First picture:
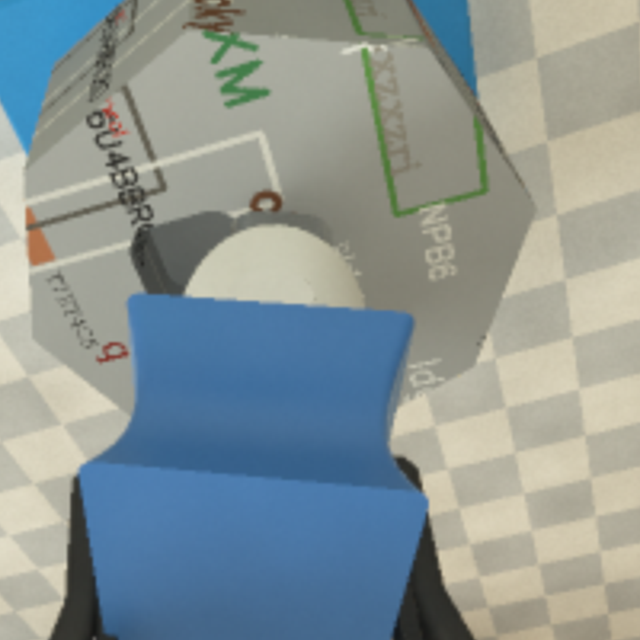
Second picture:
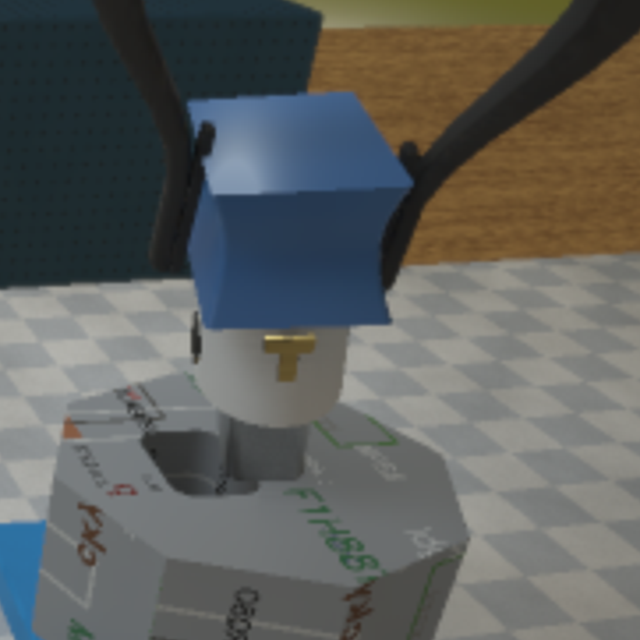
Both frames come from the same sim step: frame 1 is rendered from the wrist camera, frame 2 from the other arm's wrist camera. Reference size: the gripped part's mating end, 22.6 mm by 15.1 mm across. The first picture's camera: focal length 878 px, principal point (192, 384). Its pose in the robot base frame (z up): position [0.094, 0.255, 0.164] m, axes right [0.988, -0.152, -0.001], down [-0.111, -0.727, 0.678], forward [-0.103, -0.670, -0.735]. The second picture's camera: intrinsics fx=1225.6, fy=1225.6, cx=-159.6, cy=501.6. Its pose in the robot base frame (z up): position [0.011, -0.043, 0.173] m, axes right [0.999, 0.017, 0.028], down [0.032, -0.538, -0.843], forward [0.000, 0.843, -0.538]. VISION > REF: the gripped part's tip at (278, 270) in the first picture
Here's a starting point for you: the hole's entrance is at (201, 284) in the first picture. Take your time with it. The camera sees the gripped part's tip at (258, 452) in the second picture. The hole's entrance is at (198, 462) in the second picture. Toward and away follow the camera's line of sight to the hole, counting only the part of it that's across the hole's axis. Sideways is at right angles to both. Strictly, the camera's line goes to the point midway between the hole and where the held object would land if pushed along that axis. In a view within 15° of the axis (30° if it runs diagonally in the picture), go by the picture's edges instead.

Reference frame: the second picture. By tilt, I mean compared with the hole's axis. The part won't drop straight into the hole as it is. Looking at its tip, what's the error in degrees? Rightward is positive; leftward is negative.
+7°
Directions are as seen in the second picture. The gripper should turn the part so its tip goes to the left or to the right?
So the tip goes to the left.
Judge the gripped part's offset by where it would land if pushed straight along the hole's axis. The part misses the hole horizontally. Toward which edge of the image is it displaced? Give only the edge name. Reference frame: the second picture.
right
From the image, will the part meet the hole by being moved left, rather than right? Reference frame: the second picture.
Yes
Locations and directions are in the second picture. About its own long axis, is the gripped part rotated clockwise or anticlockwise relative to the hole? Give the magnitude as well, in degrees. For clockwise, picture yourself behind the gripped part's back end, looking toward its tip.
17 deg clockwise
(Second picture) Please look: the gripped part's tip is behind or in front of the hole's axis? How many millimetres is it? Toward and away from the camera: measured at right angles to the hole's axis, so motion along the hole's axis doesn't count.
6.1 mm behind
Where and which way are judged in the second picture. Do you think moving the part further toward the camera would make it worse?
No
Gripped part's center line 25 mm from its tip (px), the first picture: (267, 380)
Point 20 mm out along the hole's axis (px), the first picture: (202, 366)
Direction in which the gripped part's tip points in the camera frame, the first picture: [0.13, -0.70, 0.71]
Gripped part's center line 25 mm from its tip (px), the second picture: (269, 341)
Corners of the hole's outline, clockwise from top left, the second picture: (133, 433), (215, 429), (268, 493), (178, 498)
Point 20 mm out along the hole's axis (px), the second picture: (217, 373)
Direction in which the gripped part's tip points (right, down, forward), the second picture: [0.10, 0.83, 0.54]
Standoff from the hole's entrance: 1.5 mm
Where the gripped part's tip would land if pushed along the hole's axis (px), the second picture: (257, 459)
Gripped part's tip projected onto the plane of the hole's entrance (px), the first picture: (277, 265)
